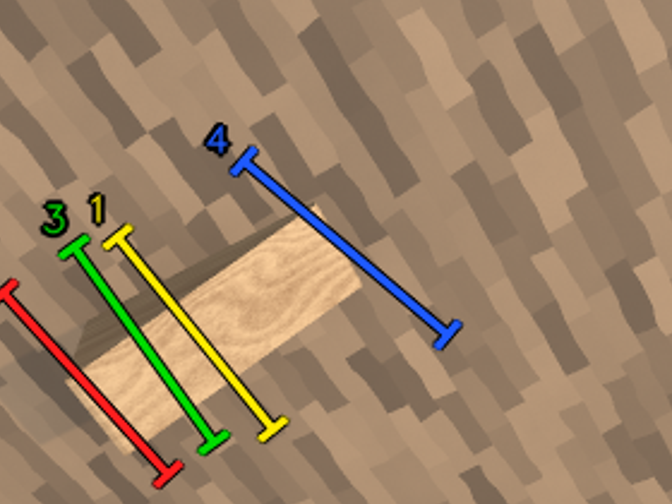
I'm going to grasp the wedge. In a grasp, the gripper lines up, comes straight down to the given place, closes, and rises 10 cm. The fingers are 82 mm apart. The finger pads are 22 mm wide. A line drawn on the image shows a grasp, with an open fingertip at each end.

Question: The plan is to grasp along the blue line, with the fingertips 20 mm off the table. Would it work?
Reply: No.
